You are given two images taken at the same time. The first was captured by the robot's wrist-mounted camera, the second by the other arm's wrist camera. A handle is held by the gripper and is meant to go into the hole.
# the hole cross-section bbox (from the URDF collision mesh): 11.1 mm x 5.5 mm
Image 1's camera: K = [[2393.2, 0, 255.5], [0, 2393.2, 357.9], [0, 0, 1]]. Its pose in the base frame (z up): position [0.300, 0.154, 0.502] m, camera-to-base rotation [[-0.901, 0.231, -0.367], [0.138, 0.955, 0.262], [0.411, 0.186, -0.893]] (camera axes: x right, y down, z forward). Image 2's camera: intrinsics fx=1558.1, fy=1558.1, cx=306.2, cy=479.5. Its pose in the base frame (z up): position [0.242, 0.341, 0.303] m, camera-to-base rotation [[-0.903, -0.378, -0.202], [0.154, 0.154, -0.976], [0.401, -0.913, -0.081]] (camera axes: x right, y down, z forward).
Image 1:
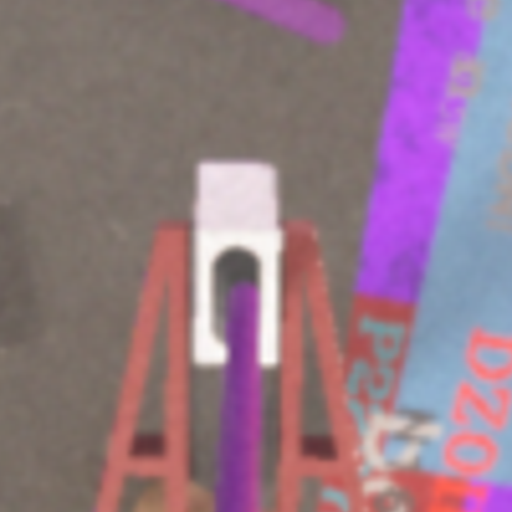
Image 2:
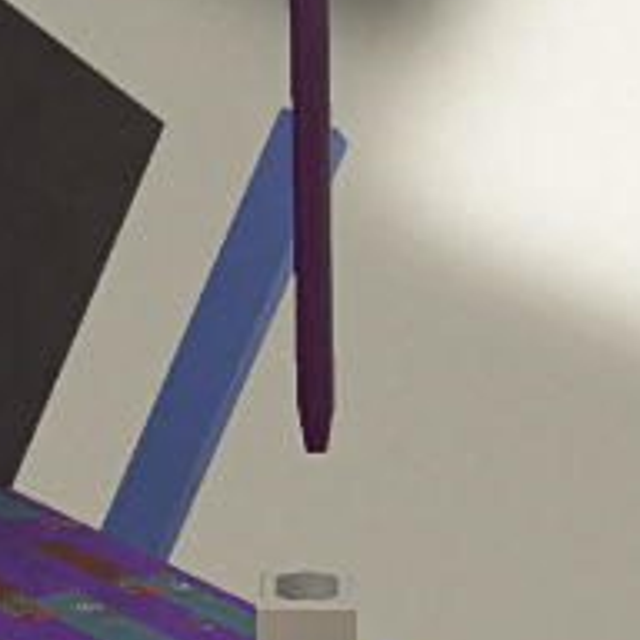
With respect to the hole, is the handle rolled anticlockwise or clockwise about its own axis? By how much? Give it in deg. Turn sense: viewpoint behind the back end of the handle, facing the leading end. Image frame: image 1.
1° anticlockwise
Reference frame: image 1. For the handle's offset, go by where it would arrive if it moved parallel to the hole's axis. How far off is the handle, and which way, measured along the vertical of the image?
1 mm toward the top
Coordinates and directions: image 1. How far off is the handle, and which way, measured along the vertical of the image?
1 mm toward the top
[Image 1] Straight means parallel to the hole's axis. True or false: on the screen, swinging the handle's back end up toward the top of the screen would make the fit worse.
False
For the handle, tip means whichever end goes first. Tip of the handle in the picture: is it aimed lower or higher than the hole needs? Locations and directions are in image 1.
higher
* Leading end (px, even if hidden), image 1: (245, 313)
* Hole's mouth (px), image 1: (236, 297)
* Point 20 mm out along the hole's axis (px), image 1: (236, 348)
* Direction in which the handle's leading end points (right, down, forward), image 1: [0.01, -0.33, 0.95]
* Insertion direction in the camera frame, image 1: [-0.01, -0.26, 0.96]
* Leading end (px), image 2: (316, 447)
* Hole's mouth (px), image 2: (306, 585)
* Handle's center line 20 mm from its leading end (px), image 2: (312, 211)
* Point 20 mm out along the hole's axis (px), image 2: (306, 353)
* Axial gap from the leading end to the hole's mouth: 12 mm
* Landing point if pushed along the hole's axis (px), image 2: (315, 582)
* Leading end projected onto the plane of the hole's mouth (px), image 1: (244, 285)
